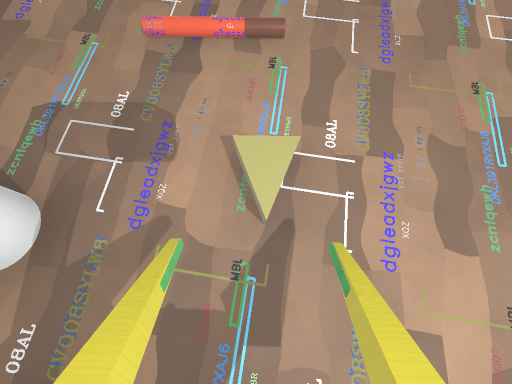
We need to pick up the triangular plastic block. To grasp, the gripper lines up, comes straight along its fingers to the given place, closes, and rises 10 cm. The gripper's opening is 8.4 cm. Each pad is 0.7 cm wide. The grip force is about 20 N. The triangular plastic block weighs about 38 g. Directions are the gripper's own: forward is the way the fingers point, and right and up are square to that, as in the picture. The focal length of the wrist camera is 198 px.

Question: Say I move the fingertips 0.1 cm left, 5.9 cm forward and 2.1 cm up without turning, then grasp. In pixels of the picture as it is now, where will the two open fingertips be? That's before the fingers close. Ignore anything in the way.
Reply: (200, 162) and (311, 165)

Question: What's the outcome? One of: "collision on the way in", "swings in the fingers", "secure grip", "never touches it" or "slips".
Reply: secure grip

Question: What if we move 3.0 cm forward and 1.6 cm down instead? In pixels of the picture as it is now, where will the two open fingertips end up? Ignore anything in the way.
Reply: (200, 225) and (313, 228)

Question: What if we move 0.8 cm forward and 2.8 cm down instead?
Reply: (194, 260) and (316, 263)

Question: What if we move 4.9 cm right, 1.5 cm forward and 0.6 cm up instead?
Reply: (268, 217) and (405, 221)

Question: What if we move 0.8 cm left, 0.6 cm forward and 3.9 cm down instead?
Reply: (185, 272) and (303, 275)
